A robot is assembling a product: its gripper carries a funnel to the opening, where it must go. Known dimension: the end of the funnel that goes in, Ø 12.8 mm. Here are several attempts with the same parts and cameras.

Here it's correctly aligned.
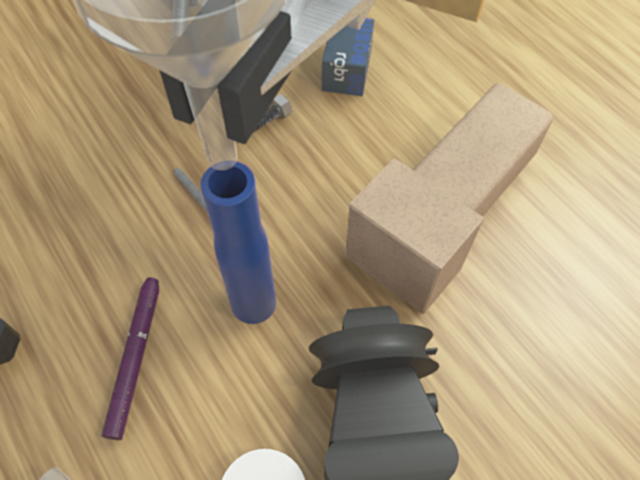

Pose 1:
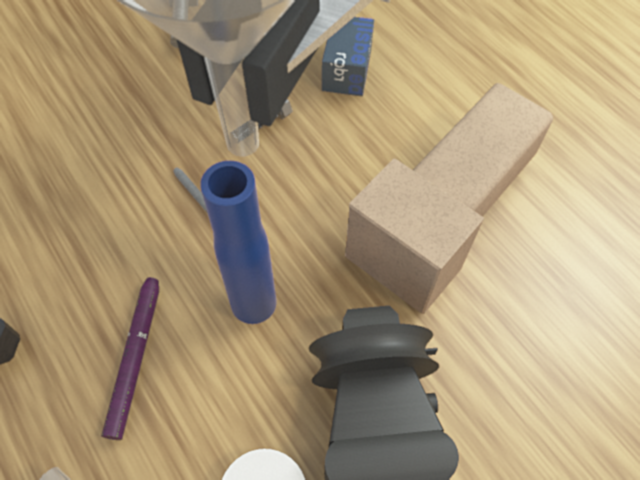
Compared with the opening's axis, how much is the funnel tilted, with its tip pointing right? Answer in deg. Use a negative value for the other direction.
0
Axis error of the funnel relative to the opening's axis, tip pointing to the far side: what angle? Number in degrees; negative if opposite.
0
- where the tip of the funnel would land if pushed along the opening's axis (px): [251, 193]

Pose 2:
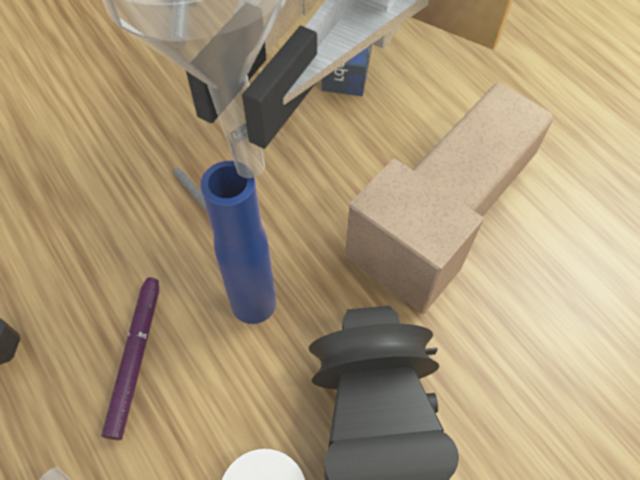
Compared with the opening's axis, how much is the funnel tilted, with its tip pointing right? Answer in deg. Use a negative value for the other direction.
4
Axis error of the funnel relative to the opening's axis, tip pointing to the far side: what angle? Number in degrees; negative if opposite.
-9
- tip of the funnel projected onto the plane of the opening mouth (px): [251, 170]

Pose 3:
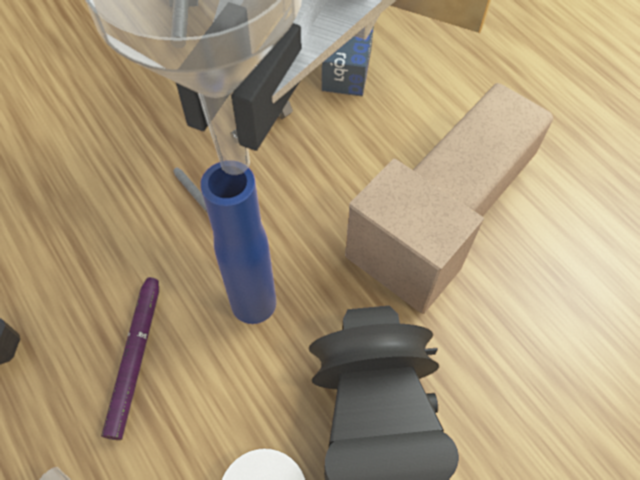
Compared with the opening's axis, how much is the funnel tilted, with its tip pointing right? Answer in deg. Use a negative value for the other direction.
1
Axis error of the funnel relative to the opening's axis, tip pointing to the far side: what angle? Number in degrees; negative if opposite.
0
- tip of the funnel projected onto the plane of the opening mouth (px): [237, 176]

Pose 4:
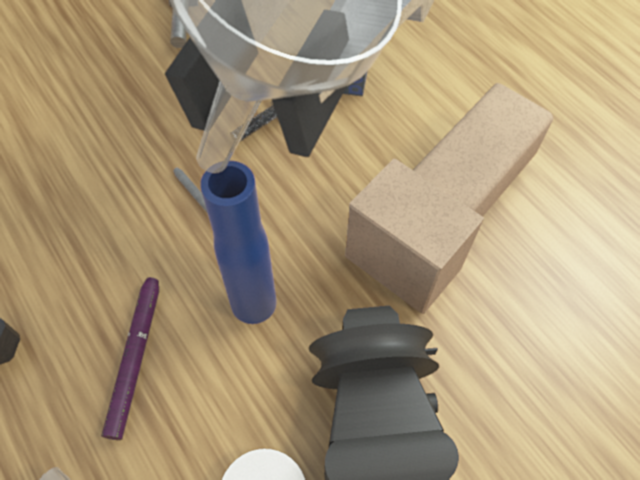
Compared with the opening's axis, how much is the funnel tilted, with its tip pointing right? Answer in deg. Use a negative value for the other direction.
-19
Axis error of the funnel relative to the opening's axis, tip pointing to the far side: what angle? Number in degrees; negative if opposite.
9
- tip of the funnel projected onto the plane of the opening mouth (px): [220, 194]

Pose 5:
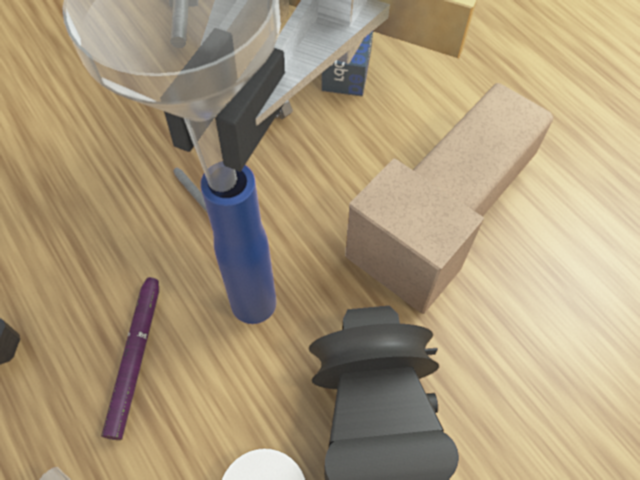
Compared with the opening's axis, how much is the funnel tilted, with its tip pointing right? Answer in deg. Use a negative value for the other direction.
2
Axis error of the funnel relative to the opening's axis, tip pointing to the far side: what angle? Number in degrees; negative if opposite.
1
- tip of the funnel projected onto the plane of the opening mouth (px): [222, 179]

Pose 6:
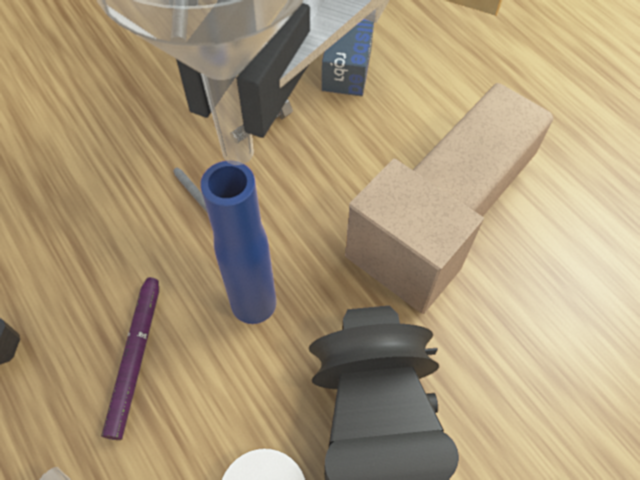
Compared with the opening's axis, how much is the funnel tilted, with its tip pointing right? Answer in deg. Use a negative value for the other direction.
0
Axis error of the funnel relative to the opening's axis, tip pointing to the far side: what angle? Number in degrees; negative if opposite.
0
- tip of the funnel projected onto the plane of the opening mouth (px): [243, 184]

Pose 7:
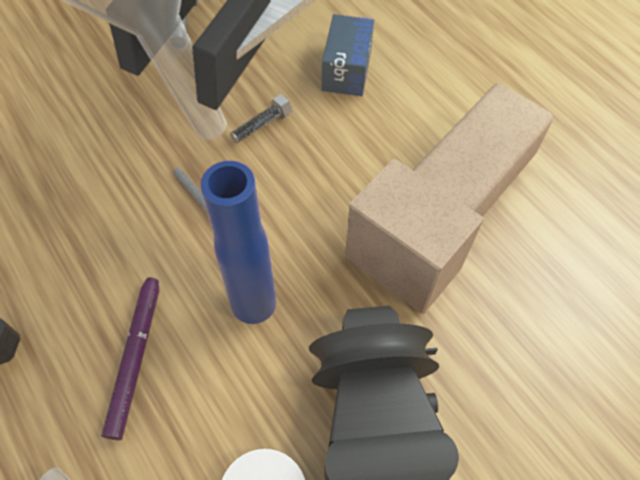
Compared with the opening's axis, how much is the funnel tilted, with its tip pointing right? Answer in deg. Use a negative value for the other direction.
12
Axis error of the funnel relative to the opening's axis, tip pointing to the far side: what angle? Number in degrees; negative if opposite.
-9
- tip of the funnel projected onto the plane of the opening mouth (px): [223, 180]
